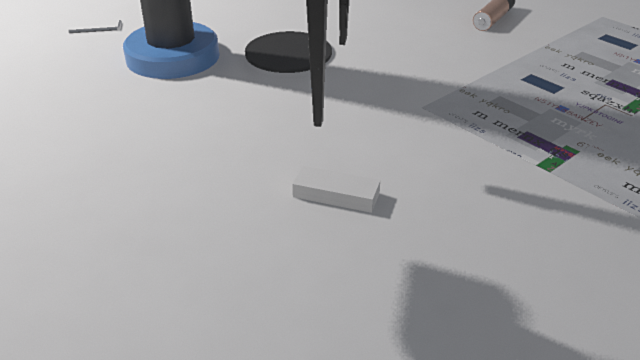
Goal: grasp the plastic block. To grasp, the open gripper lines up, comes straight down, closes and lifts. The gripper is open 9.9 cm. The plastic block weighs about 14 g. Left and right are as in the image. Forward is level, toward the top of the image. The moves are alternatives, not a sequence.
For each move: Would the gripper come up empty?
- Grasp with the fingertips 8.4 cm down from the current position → No.
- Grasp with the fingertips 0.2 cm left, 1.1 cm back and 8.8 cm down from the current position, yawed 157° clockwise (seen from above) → No.
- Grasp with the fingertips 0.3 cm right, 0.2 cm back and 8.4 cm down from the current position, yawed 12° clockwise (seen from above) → No.
